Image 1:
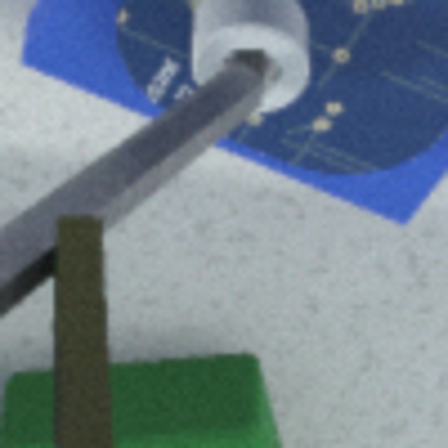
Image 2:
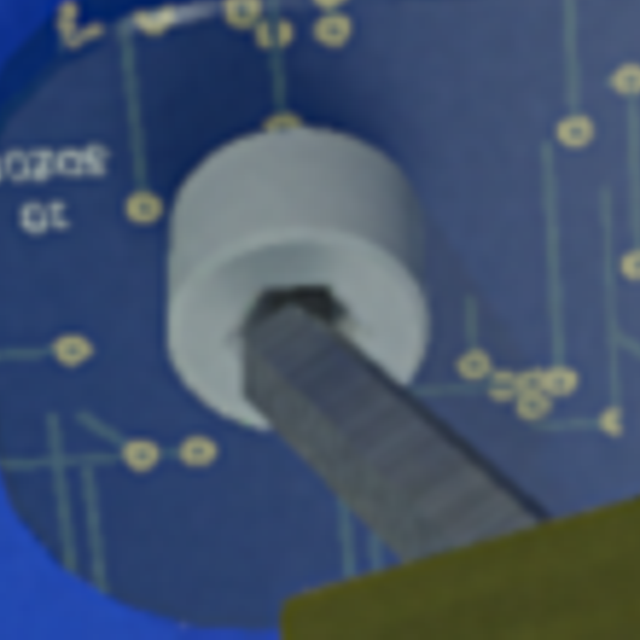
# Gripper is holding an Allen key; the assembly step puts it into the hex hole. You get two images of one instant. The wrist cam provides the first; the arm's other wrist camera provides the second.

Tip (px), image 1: (243, 87)

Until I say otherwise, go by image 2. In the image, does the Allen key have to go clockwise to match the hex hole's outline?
Yes.

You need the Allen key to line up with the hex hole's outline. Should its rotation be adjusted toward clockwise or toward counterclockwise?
It should be adjusted toward clockwise.
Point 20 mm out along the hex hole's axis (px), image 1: (252, 233)
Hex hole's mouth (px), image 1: (250, 71)
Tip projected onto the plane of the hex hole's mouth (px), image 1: (242, 72)
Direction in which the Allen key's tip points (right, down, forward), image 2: [-0.26, 0.06, 0.96]

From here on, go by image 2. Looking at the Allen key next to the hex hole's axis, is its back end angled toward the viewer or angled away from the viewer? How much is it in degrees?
Toward, 29°
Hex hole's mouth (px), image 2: (298, 337)

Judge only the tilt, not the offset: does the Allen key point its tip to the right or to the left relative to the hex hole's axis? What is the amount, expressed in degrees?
Left, 12°
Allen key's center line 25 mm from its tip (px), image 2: (445, 508)
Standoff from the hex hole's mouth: 2.1 mm
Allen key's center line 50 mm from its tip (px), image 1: (15, 260)
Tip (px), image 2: (288, 360)
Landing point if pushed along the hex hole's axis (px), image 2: (288, 326)
